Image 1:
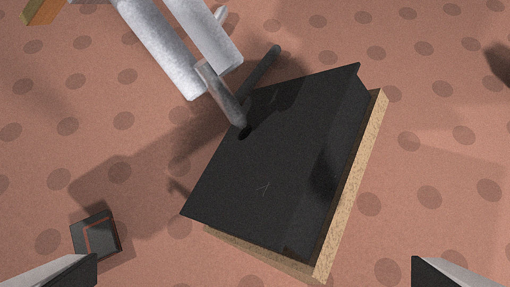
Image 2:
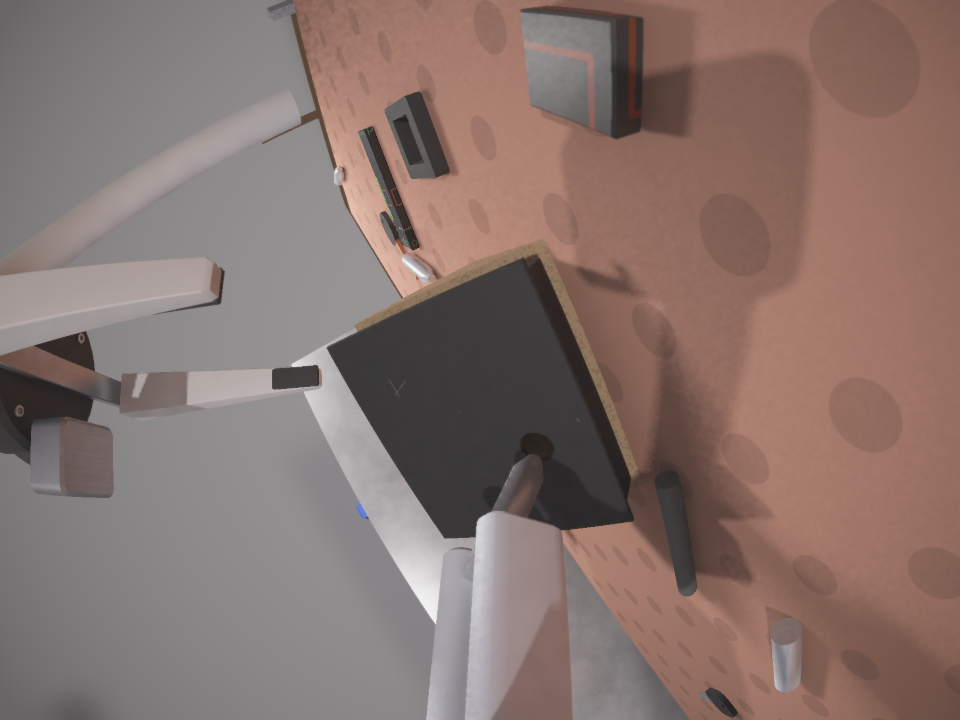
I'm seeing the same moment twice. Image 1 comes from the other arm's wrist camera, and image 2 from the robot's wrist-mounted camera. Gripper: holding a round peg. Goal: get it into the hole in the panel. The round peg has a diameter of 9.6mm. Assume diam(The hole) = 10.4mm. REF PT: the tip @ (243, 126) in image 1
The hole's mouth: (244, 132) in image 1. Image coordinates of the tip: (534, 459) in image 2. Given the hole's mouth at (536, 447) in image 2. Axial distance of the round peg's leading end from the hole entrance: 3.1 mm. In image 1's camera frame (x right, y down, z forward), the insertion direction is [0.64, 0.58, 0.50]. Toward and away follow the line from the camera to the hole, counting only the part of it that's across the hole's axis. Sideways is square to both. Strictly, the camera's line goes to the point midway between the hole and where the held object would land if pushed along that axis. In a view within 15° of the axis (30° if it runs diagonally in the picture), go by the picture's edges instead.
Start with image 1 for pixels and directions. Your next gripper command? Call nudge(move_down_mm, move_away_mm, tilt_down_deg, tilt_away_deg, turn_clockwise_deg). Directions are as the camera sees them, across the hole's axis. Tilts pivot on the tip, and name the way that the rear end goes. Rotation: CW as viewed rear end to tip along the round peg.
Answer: nudge(2.1, -0.3, 12, 3, 0)
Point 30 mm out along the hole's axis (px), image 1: (205, 96)
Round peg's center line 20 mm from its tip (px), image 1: (224, 97)
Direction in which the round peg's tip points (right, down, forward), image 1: [0.46, 0.70, 0.54]
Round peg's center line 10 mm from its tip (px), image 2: (522, 485)
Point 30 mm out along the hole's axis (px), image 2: (503, 517)
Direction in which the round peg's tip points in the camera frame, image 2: [0.38, -0.60, 0.71]
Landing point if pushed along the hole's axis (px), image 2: (537, 453)
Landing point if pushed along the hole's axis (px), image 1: (247, 129)
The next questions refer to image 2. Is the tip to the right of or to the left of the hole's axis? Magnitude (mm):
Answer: 0.8 mm right
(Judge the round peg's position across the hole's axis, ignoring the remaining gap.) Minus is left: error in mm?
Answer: 0.8 mm
